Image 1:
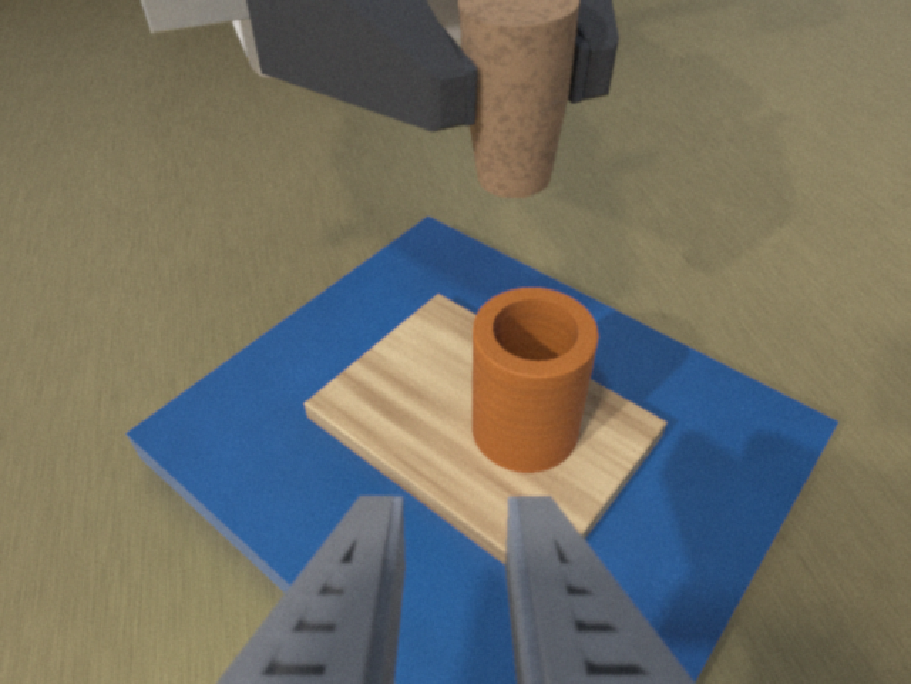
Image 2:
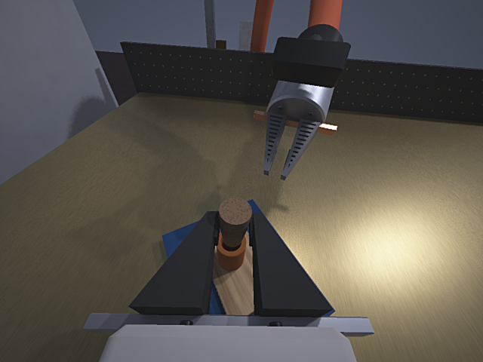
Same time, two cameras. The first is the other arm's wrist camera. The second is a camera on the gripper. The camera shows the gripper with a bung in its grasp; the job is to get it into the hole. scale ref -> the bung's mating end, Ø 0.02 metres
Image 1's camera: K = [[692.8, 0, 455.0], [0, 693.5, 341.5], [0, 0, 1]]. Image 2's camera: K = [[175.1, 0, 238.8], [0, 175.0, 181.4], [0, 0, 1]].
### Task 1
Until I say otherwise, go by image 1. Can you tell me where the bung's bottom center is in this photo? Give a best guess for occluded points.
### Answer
(514, 176)
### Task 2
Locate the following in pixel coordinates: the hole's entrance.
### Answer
(535, 328)
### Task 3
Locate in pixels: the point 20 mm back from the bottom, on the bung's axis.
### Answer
(516, 88)
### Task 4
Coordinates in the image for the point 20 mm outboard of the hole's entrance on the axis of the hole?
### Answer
(542, 264)
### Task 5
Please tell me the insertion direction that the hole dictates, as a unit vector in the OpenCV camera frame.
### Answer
[0.01, 0.68, 0.73]
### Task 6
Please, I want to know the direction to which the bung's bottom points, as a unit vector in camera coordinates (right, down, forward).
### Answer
[0.04, 0.67, 0.74]
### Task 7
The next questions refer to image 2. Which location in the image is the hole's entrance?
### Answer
(231, 241)
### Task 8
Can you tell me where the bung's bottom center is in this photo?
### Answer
(232, 237)
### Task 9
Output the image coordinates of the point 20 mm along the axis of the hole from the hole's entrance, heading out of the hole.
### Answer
(231, 231)
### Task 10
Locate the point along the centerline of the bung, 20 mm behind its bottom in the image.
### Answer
(234, 223)
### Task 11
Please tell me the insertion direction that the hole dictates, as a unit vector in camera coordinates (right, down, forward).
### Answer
[-0.05, 0.70, 0.71]
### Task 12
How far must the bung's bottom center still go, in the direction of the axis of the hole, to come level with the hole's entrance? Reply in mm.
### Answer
34.4 mm
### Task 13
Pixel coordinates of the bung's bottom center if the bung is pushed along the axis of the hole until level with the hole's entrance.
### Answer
(231, 255)
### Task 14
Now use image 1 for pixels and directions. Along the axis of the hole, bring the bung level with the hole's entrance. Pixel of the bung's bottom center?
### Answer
(507, 294)
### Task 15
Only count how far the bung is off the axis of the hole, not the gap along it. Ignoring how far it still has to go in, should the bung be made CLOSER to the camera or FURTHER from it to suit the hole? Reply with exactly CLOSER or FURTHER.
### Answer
CLOSER
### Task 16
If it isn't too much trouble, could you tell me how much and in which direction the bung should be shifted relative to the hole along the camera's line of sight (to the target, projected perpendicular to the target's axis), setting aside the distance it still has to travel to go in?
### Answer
11.4 mm toward the camera
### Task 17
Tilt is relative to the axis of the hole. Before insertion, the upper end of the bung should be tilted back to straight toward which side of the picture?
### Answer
Right
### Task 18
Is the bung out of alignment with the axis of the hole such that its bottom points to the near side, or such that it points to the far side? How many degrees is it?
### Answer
1° to the far side
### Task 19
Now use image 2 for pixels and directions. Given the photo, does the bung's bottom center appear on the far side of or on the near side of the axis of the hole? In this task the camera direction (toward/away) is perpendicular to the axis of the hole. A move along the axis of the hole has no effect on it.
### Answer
near side
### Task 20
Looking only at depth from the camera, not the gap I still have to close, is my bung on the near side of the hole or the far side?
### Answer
It's on the near side.
